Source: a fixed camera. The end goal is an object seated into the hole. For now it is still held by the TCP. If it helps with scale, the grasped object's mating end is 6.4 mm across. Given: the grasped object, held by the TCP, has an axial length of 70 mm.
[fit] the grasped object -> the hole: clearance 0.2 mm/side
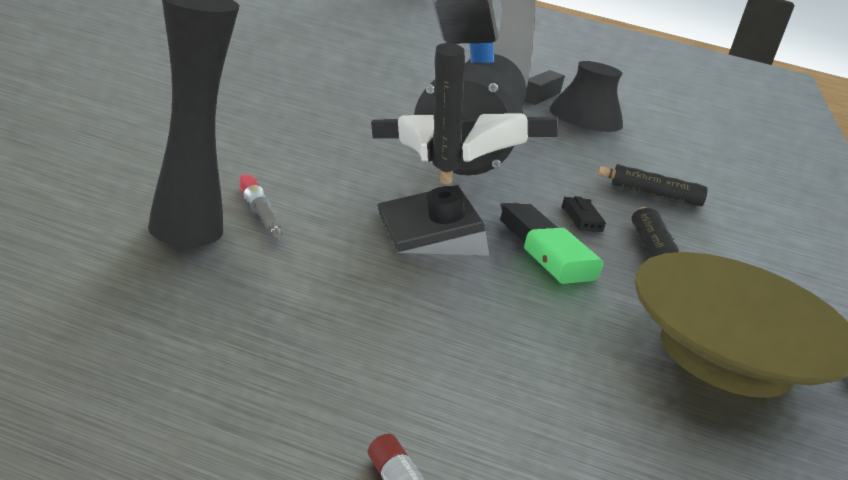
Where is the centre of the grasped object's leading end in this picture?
[446, 181]
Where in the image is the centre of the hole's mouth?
[444, 194]
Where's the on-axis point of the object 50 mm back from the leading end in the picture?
[448, 89]
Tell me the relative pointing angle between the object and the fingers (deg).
101 degrees
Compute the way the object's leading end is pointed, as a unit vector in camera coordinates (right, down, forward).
[-0.01, 0.83, 0.56]
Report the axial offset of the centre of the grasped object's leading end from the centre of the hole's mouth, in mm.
6.4 mm
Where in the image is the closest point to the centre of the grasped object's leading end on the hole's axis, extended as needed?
[443, 183]
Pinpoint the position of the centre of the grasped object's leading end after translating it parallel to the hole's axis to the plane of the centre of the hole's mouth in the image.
[447, 192]
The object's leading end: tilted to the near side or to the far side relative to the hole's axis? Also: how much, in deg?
Far side, 2 degrees
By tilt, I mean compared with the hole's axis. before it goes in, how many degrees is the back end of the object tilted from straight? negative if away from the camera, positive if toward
+2°
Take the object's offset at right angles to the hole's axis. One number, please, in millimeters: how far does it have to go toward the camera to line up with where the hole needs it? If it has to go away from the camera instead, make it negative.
+2.7 mm
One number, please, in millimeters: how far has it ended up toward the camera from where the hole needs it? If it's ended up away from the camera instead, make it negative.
-2.7 mm
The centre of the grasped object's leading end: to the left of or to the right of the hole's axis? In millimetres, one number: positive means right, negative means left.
1.6
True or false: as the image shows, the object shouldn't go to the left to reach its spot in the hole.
False
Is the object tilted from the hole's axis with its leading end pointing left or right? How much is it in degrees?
Left, 7 degrees
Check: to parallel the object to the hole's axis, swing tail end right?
No
